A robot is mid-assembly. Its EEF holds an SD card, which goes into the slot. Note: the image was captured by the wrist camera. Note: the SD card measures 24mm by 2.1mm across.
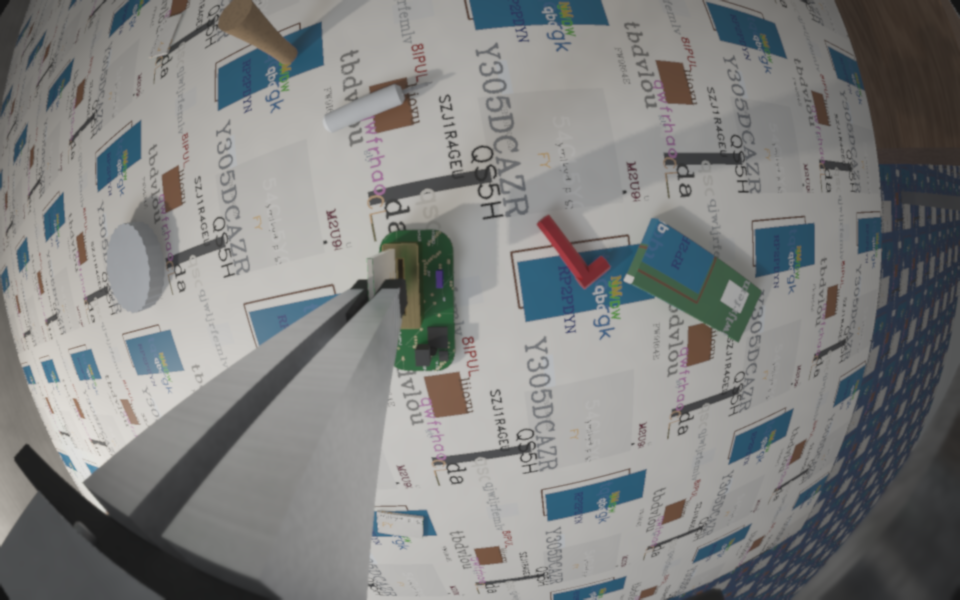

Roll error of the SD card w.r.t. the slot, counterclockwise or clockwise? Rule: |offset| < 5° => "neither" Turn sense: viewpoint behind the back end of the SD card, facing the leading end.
neither
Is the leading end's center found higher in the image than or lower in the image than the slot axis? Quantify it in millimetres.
5.3 mm higher
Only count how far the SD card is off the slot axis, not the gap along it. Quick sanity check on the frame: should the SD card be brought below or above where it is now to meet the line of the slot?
Below
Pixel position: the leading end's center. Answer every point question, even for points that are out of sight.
(393, 278)
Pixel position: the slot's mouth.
(401, 287)
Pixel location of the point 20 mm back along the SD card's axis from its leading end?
(380, 287)
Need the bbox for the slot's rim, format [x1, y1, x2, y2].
[397, 259, 405, 314]
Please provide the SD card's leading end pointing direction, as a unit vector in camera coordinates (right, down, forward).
[-0.02, -0.23, 0.97]
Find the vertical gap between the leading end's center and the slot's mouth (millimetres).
7.0
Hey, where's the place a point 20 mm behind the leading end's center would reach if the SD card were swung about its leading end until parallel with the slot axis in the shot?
(380, 287)
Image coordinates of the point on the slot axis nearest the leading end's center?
(397, 290)
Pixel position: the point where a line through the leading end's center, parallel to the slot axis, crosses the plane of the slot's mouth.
(396, 275)
